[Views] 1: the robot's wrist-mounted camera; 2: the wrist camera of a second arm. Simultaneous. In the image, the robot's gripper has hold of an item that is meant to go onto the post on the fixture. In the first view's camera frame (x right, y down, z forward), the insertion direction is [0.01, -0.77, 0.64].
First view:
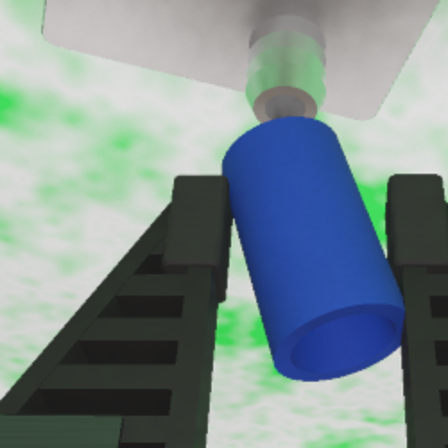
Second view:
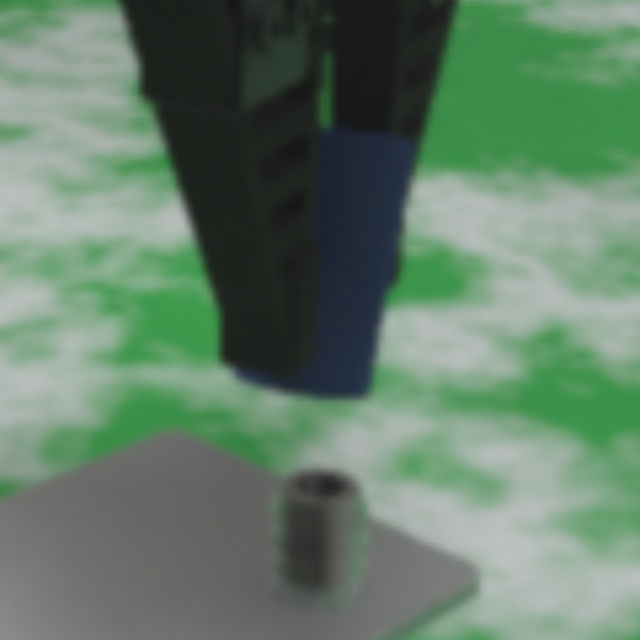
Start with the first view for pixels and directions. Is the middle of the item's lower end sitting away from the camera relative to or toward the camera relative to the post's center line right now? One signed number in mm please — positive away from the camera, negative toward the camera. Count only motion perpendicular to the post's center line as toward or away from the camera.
-3.7
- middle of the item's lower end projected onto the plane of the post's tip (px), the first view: (283, 93)

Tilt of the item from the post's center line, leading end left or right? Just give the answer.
left

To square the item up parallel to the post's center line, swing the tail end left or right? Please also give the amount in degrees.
left, 16°
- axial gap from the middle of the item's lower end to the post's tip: 14.9 mm
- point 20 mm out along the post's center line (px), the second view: (327, 354)
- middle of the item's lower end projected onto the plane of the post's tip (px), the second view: (296, 480)
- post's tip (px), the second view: (321, 485)
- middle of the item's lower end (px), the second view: (300, 384)
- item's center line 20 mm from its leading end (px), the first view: (314, 260)
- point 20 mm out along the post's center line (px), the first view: (281, 198)
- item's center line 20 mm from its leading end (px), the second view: (324, 238)
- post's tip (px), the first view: (285, 109)
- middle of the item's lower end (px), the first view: (280, 159)

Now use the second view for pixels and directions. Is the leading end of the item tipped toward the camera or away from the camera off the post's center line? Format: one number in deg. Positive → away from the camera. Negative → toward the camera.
-15

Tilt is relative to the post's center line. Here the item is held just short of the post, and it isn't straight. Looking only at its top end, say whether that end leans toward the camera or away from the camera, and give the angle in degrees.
Away from the camera, 15°
